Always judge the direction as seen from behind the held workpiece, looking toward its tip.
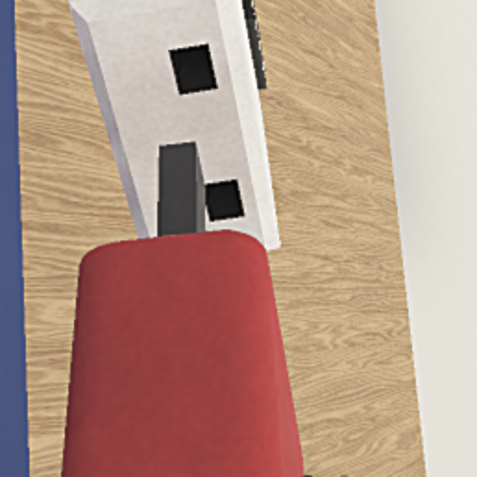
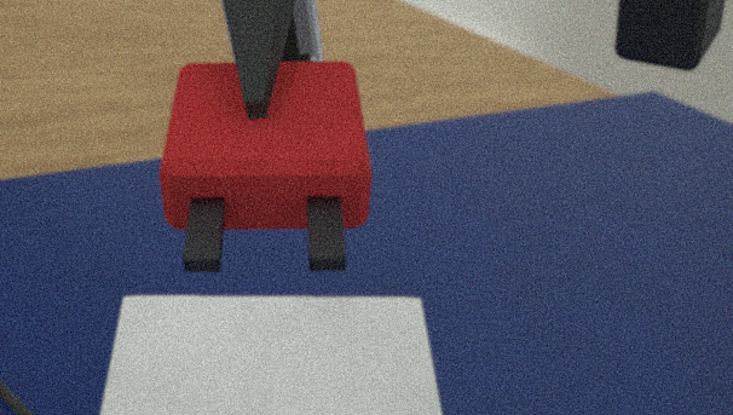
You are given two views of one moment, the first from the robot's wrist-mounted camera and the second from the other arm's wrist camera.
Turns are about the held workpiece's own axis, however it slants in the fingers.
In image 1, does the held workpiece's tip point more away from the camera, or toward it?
away
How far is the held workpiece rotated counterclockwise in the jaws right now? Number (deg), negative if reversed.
8.2
